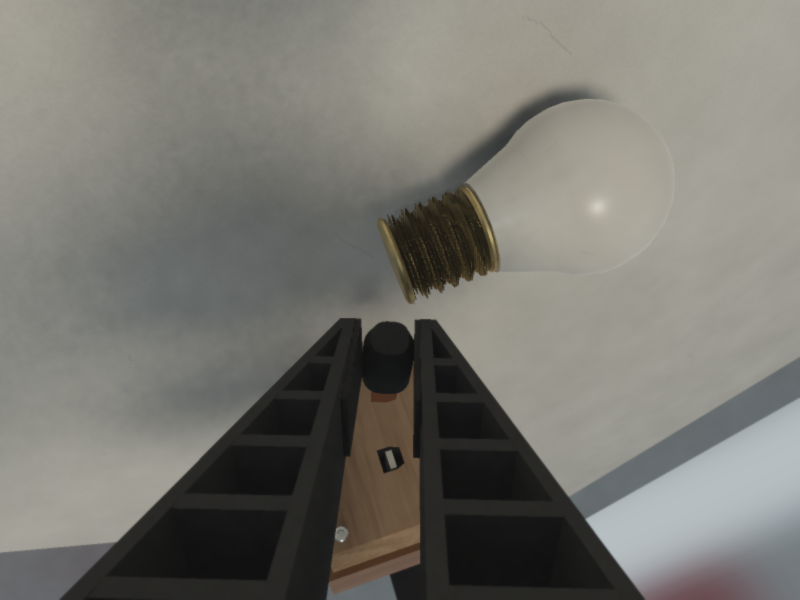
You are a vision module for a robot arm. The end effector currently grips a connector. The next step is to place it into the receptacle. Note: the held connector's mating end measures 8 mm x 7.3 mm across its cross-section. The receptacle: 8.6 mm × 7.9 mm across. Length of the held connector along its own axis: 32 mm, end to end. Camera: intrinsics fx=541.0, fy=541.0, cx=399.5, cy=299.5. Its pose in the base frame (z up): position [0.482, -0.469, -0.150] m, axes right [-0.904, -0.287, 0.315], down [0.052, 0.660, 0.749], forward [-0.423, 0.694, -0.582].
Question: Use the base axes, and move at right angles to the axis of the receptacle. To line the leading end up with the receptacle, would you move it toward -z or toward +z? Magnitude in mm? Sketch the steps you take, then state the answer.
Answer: Move to the right ≈ 2.3 mm, along [-0.91, -0.27, 0.31]
Move further from the camera ≈ -4.1 mm, along [-0.29, -0.09, -0.95]
z: 2.3 × 0.31 + -4.1 × -0.95 = 4.6 mm
Final answer: +z, 4.6 mm

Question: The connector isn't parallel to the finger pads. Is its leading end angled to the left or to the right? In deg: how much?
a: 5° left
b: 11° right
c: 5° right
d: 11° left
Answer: a

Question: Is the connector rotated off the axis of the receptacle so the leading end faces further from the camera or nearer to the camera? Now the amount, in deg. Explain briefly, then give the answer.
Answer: If it were straight, the connector would be seen about 29° from end-on
It's seen about 23° from end-on
Its back end leans 29 - 23 = 6° nearer to the camera, so its leading end points further from the camera
Final answer: Further, 6°

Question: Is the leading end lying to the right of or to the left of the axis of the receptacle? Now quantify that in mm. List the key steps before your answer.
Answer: Leading end at (384, 389), receptacle at (391, 458)
Gap along the axis ≈ 41.2 mm
Pushed straight in, it lands at (384, 447)
Its miss has a component of 6.6 px to the left
Scale that way ≈ 2.87 px/mm
Offset = 6.6 / 2.87 = 2.3 mm
Final answer: Left, 2.3 mm

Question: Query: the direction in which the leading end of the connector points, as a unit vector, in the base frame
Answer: [-0.26, 0.96, -0.11]

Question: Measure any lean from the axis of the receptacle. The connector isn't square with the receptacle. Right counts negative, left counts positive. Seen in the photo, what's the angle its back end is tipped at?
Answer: -3°

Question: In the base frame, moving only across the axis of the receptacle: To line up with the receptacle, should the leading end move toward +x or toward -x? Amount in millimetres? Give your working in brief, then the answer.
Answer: Move to the right ≈ 2.3 mm, along [-0.91, -0.27, 0.31]
Move further from the camera ≈ -4.1 mm, along [-0.29, -0.09, -0.95]
x: 2.3 × -0.91 + -4.1 × -0.29 = -0.9 mm
Final answer: -x, 0.9 mm

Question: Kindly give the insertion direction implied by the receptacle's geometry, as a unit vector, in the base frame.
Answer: [-0.28, 0.96, 0.00]

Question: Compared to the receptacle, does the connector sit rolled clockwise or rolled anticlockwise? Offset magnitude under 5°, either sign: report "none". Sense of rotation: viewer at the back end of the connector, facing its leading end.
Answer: Clockwise

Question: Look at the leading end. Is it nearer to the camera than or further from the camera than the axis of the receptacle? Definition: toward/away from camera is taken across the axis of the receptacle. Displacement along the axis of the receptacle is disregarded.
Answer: Further

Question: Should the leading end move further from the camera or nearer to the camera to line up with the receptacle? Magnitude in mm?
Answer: Nearer, 4.1 mm

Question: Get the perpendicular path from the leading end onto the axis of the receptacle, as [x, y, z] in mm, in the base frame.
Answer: [-0.9, -0.3, 4.6]
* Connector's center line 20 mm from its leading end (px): (387, 359)
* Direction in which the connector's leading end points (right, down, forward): [-0.07, 0.53, 0.84]
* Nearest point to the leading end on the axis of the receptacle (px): (391, 402)
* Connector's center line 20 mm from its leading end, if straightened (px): (383, 352)
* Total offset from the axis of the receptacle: 4.6 mm
